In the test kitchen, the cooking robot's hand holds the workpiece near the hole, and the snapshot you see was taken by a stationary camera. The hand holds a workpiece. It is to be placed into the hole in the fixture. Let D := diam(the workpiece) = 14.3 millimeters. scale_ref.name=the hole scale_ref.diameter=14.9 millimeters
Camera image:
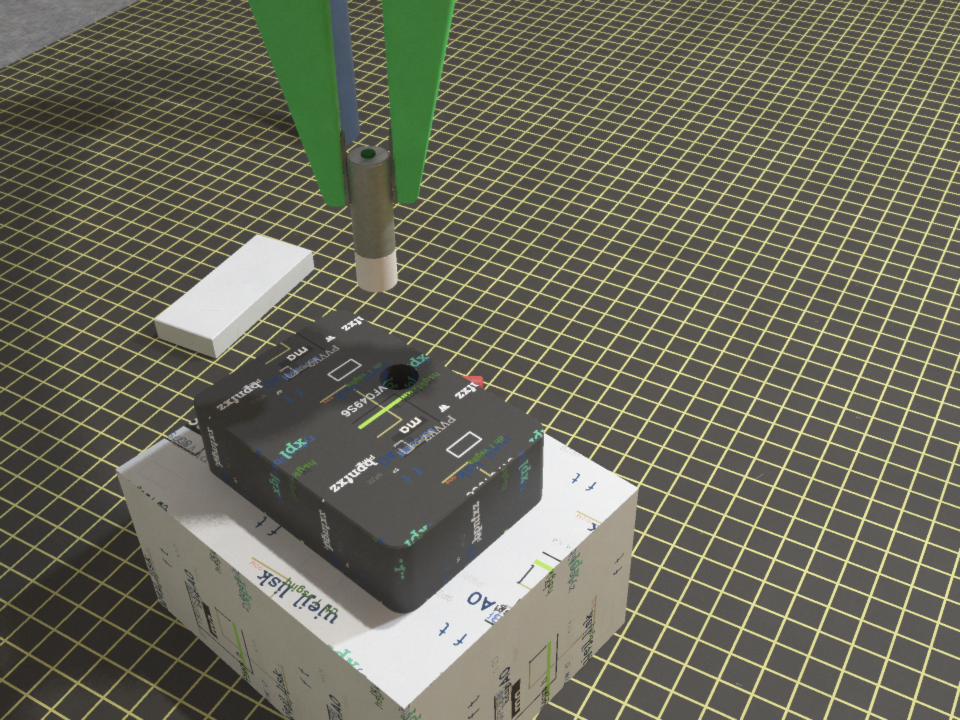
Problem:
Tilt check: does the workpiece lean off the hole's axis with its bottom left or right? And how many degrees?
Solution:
1° left

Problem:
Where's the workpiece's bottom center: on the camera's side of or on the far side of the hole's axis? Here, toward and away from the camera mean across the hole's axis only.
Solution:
far side

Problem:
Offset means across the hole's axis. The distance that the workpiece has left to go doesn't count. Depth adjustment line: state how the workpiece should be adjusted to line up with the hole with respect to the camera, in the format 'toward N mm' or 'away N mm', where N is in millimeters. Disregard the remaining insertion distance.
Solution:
toward 4 mm
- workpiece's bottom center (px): (377, 281)
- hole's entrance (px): (399, 376)
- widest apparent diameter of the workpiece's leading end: 40 px
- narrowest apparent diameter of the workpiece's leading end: 23 px
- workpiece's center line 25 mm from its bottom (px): (373, 221)
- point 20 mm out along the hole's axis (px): (395, 335)
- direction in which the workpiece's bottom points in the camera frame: [0.00, 0.78, 0.63]
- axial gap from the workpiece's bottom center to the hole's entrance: 42 mm
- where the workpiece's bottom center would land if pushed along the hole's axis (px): (386, 371)
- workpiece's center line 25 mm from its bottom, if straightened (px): (371, 221)
